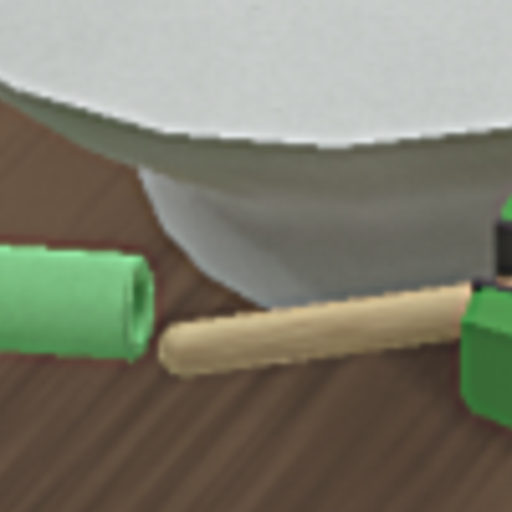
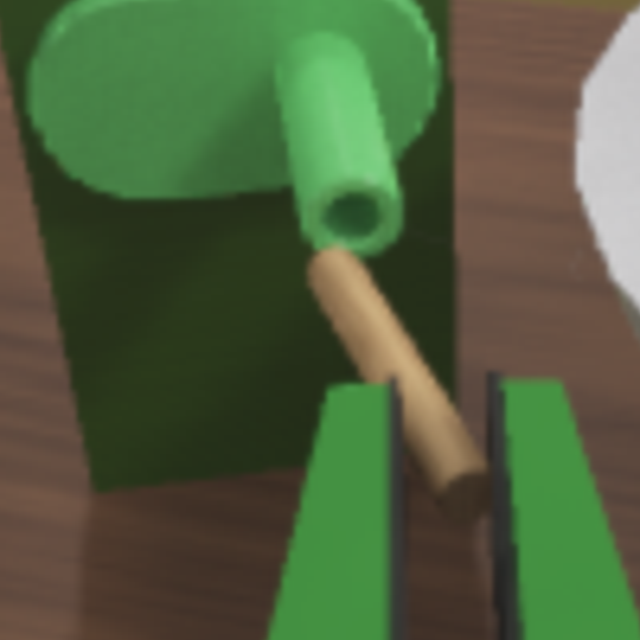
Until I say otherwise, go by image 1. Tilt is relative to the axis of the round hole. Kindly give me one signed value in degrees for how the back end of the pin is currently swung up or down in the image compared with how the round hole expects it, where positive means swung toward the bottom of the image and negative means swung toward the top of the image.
-11.8°
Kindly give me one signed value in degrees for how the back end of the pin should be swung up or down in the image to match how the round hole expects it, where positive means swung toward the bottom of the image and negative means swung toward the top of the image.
+11.8°
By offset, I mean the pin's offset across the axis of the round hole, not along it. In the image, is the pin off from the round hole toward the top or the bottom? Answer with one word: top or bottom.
bottom
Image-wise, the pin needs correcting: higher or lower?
Higher
